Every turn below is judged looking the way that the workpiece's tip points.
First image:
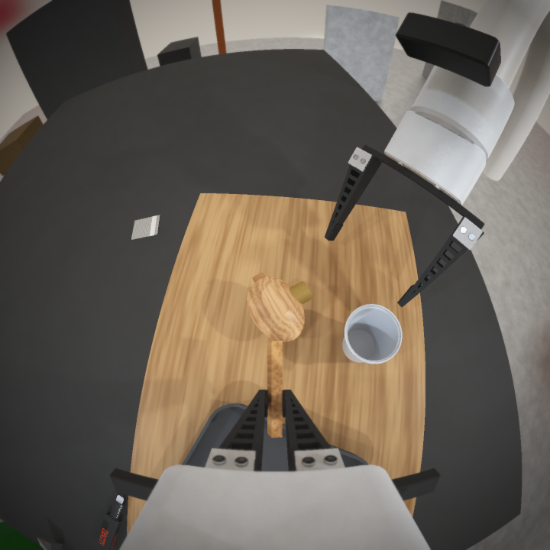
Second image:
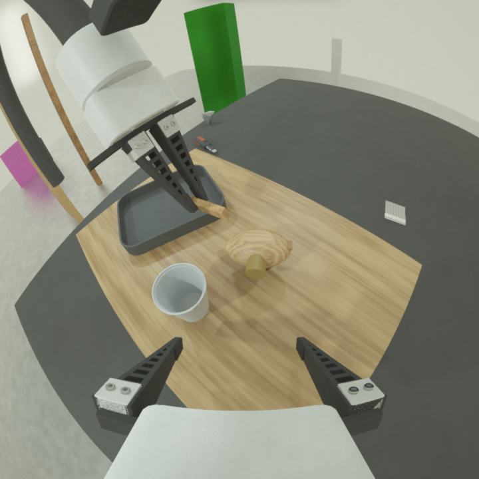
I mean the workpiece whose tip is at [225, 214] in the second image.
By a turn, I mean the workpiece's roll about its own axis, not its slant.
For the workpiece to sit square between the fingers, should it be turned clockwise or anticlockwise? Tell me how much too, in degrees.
anticlockwise, 15°

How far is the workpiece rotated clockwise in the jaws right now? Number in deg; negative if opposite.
+15
